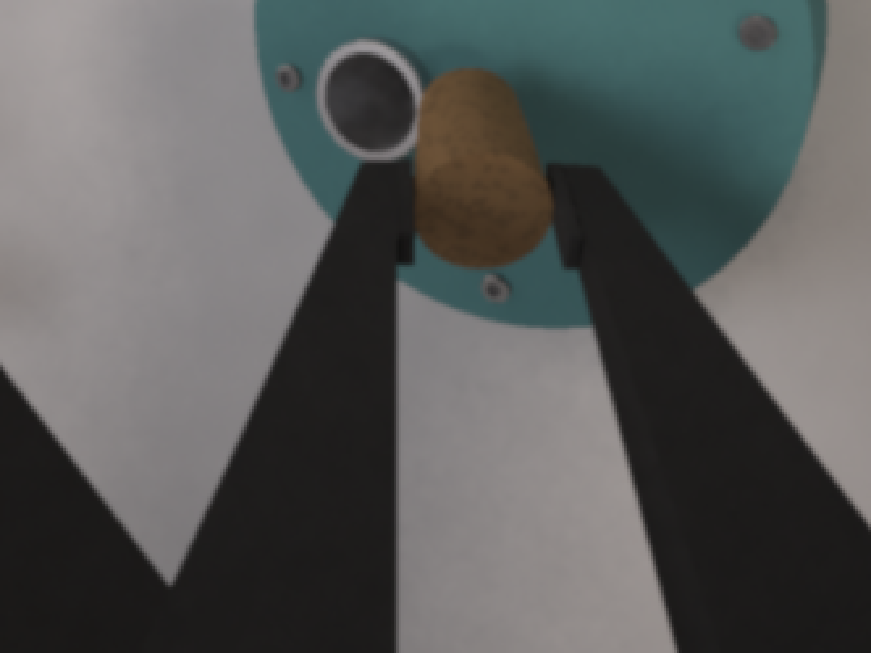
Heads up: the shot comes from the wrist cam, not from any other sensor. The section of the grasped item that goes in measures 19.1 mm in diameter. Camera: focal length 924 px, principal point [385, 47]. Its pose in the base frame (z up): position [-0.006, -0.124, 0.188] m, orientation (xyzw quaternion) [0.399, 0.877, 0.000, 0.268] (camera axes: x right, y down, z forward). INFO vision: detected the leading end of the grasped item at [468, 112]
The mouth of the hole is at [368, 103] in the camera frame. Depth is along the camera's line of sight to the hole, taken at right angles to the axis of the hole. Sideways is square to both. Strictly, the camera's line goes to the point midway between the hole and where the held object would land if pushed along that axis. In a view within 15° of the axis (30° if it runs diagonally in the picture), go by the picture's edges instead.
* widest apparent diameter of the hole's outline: 104 px
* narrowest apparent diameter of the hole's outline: 86 px
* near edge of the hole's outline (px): [406, 78]
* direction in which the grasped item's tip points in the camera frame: [0.01, -0.42, 0.91]
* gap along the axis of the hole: 6 mm
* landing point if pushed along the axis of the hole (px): [482, 103]
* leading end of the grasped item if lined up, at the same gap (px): [352, 111]
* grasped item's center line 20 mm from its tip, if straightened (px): [418, 148]
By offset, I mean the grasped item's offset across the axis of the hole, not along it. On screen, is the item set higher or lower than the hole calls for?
lower
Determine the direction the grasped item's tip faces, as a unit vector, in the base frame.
[0.13, -0.47, -0.87]
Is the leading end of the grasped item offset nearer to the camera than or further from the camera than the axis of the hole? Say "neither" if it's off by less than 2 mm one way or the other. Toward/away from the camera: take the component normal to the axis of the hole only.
nearer
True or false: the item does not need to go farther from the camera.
False
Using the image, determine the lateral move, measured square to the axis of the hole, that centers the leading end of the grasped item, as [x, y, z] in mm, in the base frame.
[16.9, -16.4, 0.0]
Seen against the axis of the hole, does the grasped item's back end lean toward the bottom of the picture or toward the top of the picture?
down
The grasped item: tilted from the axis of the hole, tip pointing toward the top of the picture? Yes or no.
yes
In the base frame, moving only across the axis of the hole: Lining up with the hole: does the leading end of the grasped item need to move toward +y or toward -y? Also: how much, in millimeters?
16 mm -y
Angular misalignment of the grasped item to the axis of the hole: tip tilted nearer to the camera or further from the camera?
further
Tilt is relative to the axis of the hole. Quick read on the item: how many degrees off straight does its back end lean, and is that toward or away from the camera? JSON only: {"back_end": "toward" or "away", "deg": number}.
{"back_end": "toward", "deg": 16}
